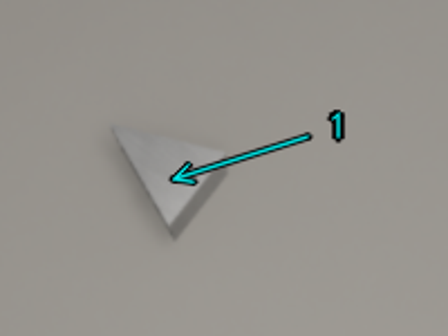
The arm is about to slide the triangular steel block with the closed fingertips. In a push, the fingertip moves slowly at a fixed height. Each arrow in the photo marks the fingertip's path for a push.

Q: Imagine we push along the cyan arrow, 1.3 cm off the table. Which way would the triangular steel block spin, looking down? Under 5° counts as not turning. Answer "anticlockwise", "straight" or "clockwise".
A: clockwise
